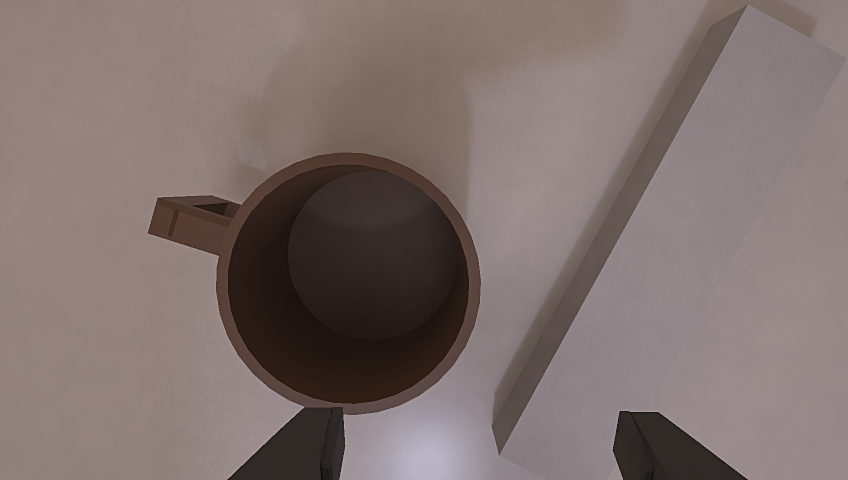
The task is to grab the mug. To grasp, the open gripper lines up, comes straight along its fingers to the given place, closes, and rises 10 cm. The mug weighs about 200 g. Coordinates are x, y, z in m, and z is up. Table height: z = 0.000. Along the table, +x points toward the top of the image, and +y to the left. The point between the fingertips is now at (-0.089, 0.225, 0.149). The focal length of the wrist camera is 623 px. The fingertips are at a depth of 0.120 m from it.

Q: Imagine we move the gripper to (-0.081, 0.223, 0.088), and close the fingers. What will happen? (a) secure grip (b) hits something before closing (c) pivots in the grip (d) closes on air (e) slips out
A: d

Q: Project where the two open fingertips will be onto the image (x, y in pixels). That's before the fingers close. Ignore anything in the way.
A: (380, 317) and (561, 319)

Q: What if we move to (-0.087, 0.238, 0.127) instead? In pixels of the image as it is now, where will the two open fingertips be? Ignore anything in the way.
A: (303, 380) and (532, 383)

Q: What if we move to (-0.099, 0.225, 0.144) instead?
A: (348, 463) and (607, 467)
